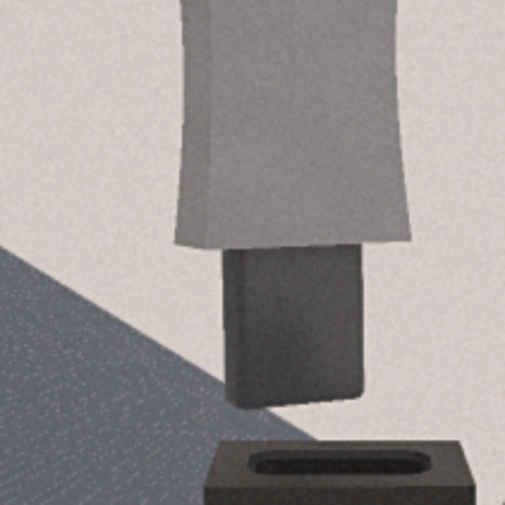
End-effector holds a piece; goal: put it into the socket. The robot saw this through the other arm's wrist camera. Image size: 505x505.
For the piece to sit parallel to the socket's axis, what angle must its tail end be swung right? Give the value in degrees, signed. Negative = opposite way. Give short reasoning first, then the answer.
Leading end at (295, 400)
20 mm back along its center line: (289, 68)
If it were straight, that would be at (293, 67)
The difference has a component of 4.1 px left
At about 16.9 px/mm, that's 4.1 / 16.9 = 0.2 mm
Its tail end leans asin(0.2 / 20) = 1° that way, so its leading end points right
=> 1

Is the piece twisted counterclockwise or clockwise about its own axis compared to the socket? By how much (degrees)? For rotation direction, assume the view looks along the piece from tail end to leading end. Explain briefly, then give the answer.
Across its leading end, its midline runs from (233, 406) to (355, 394)
Matched to the socket, that would run from (229, 401) to (361, 399)
So it's rolled about 24° counterclockwise
=> counterclockwise, 24°

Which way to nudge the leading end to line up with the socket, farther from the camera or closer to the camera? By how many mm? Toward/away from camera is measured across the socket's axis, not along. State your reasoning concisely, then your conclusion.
Leading end at (295, 400), socket at (339, 462)
Gap along the axis ≈ 2.3 mm
Pushed straight in, it lands at (295, 436)
Its miss has a component of 25.4 px farther from the camera
Scale that way ≈ 4.68 px/mm
Offset = 25.4 / 4.68 = 5.4 mm
=> closer, 5.4 mm

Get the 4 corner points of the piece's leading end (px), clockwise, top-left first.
(225, 402), (345, 390), (365, 398), (241, 410)

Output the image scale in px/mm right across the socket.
17.6

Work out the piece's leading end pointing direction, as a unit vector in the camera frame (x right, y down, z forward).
[0.01, 1.00, 0.09]
